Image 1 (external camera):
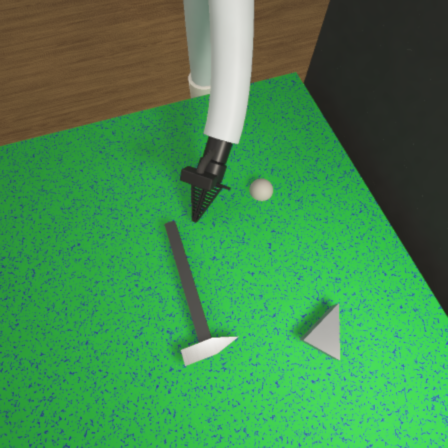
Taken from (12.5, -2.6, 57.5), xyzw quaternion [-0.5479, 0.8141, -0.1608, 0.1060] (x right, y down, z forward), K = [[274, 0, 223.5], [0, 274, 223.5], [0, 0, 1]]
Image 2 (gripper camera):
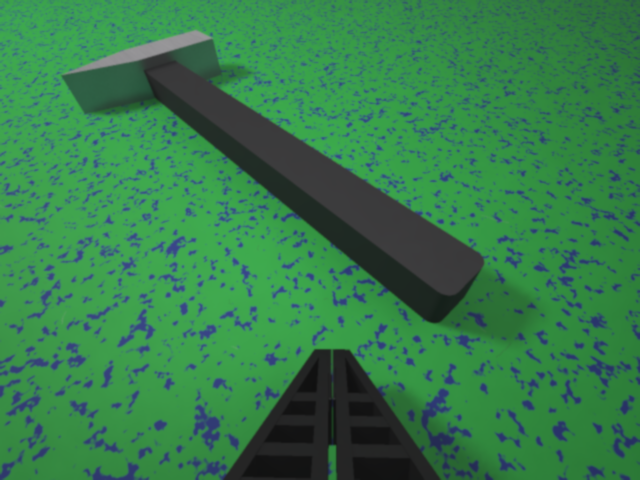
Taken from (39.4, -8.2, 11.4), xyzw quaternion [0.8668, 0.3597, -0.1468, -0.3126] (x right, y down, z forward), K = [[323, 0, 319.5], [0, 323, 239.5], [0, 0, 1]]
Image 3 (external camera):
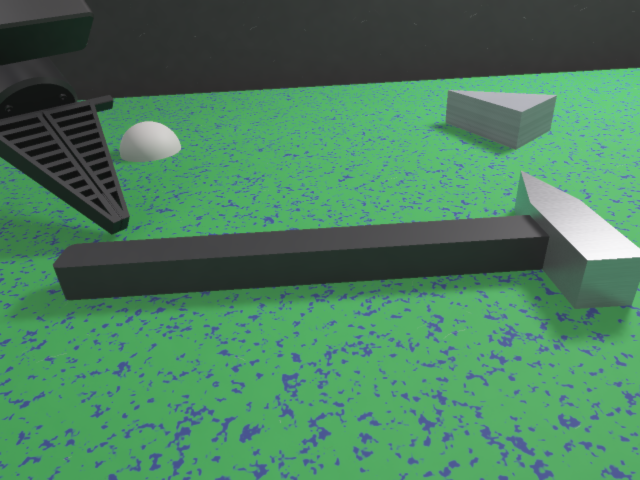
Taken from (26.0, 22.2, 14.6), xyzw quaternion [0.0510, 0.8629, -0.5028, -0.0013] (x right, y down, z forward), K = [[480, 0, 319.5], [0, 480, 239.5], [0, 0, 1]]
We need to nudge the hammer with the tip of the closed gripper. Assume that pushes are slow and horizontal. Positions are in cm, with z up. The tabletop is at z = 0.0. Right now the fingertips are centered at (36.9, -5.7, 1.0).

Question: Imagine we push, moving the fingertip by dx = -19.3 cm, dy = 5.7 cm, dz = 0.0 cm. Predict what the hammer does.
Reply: It slides, and turns counterclockwise by about 10° (seen from above).

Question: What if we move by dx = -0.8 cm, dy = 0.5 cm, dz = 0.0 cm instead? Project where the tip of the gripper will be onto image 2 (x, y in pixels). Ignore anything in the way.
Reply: (326, 340)
